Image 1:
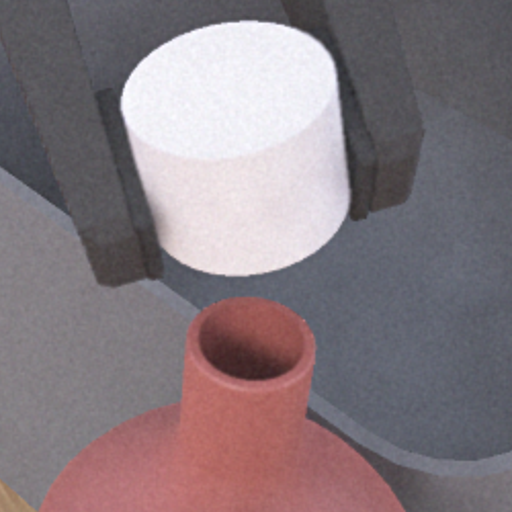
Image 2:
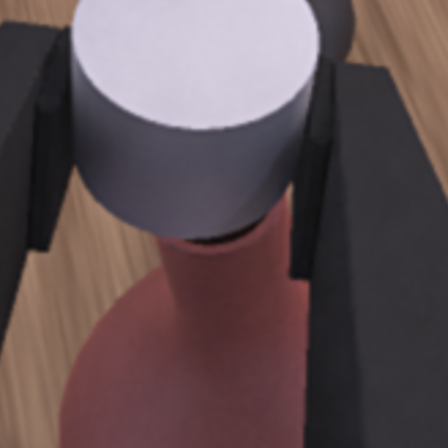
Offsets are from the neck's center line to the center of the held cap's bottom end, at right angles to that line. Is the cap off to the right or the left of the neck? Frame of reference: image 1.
It's off to the left.
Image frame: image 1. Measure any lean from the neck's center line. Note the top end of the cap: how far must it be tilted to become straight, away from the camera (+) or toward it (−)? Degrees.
3.3°
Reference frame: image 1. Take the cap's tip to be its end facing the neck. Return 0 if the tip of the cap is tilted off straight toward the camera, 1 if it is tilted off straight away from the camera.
1
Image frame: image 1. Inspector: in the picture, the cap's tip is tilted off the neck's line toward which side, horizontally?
Right
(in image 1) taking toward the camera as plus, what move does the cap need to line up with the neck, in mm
+5 mm
